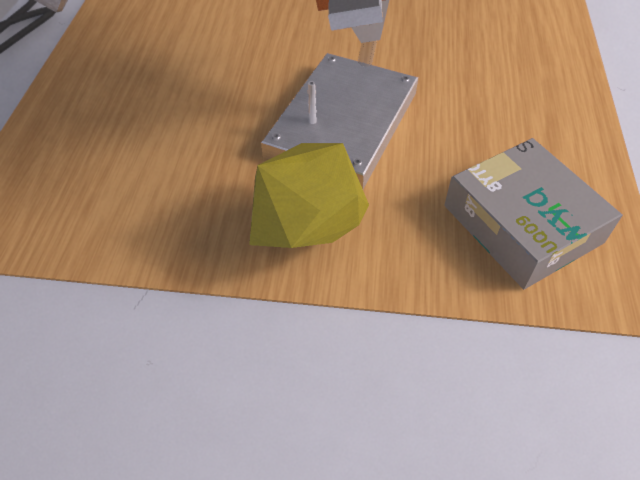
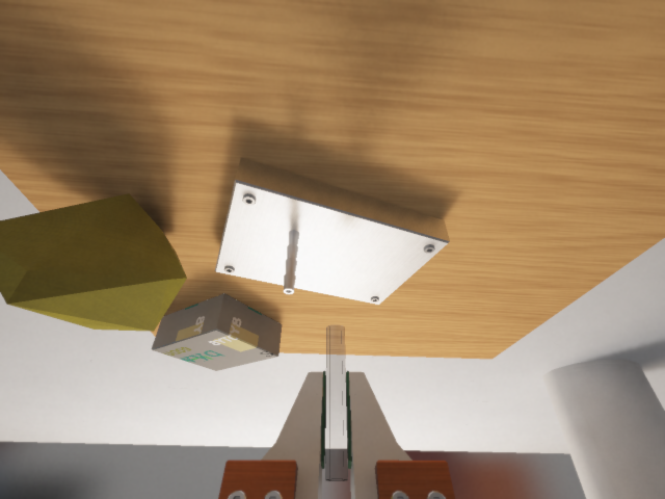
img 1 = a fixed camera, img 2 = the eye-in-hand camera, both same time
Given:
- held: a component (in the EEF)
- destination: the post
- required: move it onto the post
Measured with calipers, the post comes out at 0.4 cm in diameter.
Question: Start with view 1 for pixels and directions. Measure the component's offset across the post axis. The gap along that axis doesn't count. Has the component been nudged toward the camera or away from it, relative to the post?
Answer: Away from it

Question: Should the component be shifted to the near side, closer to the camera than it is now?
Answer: Yes

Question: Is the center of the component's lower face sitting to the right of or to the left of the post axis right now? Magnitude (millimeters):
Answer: Right, 25 mm
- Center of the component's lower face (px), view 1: (364, 62)
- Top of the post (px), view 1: (311, 83)
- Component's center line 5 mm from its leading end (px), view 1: (366, 53)
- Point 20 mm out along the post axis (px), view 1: (310, 46)
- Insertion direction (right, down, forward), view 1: [0.01, 0.60, 0.80]
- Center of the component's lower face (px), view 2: (335, 327)
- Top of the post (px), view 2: (288, 291)
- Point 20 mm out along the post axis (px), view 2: (282, 355)
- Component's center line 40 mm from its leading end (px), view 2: (336, 454)
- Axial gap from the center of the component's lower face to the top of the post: 1 mm
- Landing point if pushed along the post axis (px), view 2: (335, 324)
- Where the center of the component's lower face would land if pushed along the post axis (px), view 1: (364, 64)
